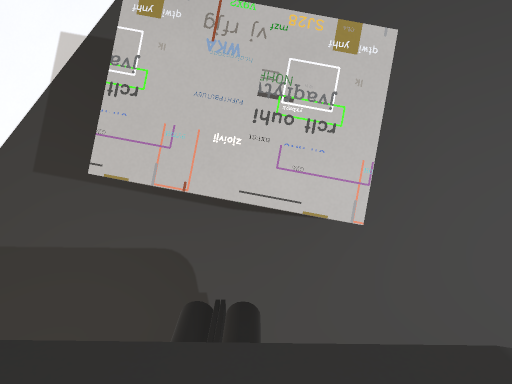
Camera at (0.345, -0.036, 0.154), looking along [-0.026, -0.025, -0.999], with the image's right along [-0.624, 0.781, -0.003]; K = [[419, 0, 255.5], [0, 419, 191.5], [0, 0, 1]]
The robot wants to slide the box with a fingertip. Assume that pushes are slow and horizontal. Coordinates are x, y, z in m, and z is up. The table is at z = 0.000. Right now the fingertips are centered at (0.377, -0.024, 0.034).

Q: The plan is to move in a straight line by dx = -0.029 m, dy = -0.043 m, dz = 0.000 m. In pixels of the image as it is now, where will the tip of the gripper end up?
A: (166, 147)

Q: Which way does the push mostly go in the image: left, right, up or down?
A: up

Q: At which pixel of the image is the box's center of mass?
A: (246, 120)

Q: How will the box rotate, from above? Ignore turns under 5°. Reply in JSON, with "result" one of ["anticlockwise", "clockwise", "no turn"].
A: {"result": "clockwise"}
